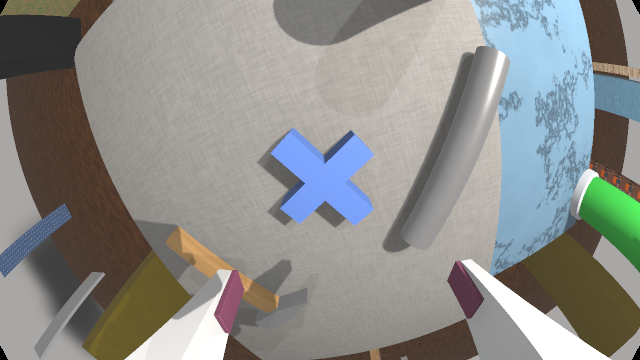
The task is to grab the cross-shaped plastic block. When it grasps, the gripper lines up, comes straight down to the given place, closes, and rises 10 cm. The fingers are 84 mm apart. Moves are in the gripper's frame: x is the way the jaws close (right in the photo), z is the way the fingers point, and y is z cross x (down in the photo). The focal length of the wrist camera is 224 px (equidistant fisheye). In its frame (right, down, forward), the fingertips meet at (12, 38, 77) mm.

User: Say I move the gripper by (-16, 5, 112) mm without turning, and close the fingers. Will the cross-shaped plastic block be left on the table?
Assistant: No

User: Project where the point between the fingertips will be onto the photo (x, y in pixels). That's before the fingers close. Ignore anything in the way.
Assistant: (315, 180)

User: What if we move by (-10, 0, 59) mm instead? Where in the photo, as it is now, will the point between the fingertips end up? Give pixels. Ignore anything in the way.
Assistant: (323, 206)

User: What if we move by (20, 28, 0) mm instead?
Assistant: (389, 317)

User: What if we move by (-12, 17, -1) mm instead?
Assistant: (321, 311)

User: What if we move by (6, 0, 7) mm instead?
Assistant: (364, 268)
